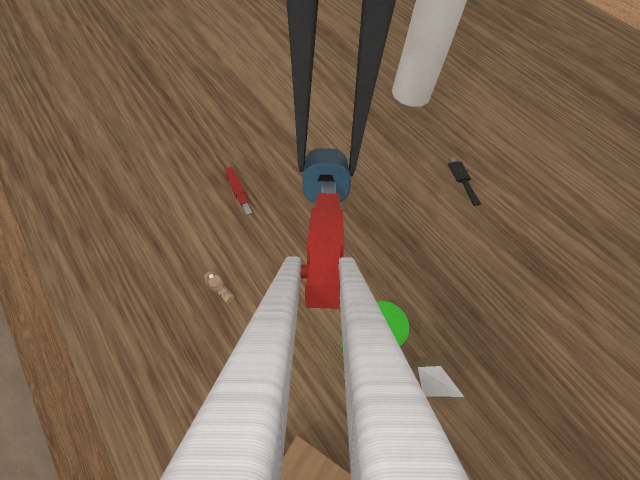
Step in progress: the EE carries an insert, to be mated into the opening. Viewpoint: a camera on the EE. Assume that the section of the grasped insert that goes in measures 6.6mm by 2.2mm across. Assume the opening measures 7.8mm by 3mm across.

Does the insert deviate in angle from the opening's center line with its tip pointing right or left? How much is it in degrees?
right, 2.3°

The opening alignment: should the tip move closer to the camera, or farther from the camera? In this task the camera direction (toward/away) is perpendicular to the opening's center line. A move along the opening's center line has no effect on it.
closer

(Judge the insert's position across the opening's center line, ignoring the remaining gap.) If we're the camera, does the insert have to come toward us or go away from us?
toward us

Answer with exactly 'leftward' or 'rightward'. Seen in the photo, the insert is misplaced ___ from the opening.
rightward

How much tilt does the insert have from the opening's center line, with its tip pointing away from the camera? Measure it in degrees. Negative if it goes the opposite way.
-6.2

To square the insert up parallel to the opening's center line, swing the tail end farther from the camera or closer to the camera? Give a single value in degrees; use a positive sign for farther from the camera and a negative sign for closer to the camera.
-6.2
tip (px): [329, 183]
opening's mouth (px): [326, 178]
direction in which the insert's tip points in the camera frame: [0.04, -0.57, 0.82]
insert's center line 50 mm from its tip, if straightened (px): [331, 232]
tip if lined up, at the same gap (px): [326, 181]
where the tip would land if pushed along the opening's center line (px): [329, 180]
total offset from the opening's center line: 1.8 mm
